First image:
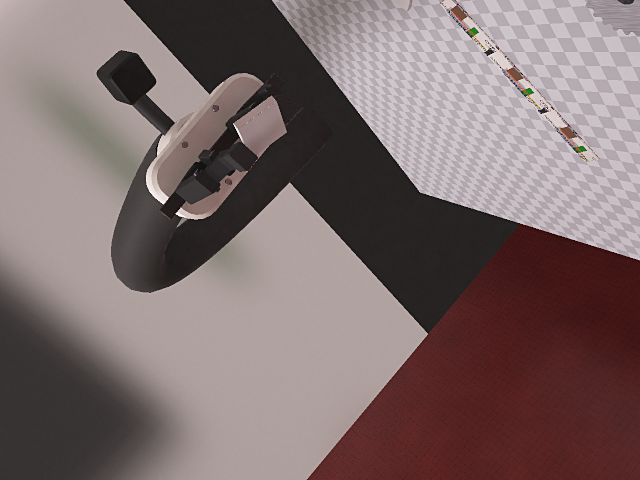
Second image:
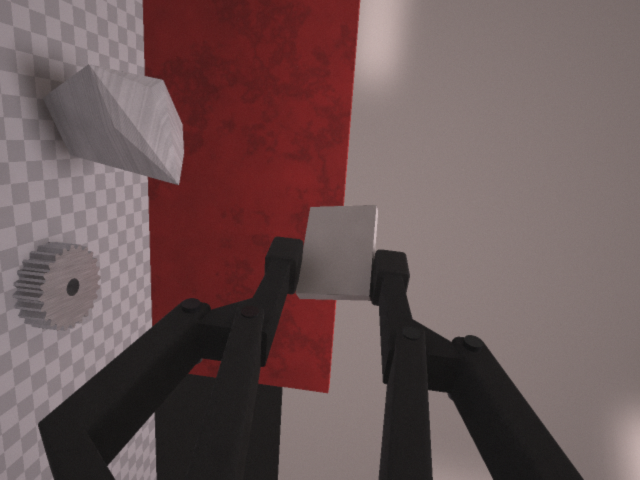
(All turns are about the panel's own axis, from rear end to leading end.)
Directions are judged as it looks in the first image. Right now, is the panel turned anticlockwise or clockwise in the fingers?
clockwise
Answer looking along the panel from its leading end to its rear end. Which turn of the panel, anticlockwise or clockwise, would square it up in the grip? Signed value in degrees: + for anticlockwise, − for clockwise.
15.4
